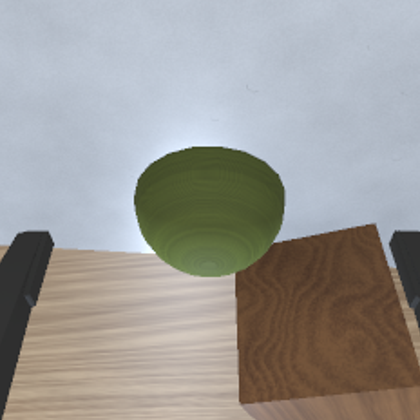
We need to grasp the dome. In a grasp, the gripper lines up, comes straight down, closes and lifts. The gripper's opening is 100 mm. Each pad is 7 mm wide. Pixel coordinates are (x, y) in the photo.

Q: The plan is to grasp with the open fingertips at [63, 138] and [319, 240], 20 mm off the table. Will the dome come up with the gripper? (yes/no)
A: no
